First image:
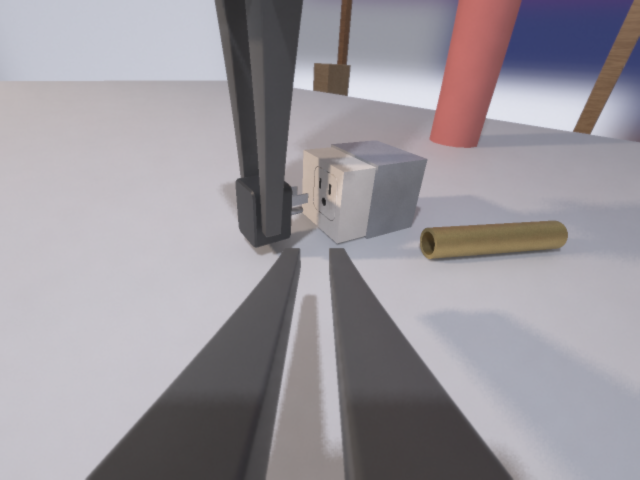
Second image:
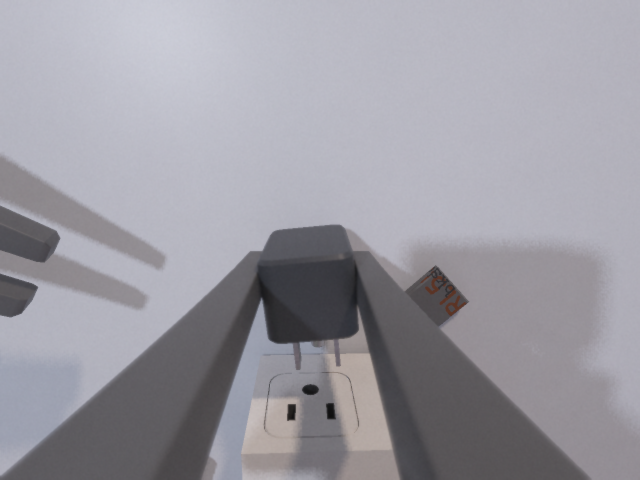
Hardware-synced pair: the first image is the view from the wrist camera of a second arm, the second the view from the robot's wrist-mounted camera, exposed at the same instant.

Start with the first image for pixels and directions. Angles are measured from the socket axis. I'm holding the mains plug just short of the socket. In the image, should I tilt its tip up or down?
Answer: Down

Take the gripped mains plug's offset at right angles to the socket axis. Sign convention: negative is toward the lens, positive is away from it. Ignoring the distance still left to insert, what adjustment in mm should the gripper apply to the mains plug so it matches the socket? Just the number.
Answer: -4.1

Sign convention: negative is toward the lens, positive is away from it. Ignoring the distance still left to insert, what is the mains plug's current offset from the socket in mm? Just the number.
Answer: 4.1

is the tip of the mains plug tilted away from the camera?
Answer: yes

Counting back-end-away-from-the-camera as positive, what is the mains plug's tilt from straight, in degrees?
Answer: -5 degrees

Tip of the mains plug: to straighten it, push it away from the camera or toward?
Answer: Toward

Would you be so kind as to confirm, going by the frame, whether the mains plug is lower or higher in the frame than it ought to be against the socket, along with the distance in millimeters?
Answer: Lower, 2.4 mm

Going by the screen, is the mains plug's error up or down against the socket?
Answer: The error is down on the screen.
